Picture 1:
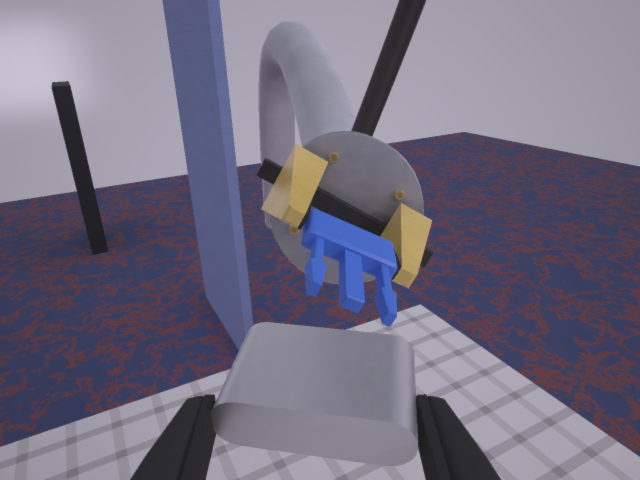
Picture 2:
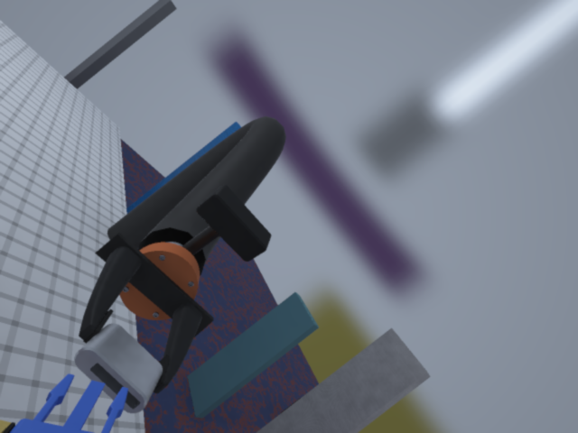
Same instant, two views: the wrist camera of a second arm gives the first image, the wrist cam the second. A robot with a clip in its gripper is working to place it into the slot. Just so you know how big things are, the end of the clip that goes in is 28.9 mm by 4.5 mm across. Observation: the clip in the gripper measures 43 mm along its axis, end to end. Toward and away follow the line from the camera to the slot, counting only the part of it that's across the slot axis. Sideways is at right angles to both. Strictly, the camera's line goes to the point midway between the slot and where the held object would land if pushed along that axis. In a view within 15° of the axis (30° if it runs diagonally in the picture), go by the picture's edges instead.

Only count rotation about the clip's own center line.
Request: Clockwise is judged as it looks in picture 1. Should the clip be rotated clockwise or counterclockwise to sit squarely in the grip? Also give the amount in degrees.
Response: 3 degrees clockwise
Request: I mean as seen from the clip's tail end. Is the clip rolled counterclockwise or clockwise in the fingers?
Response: clockwise
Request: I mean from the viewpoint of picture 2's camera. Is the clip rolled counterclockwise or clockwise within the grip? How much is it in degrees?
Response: 3 degrees clockwise
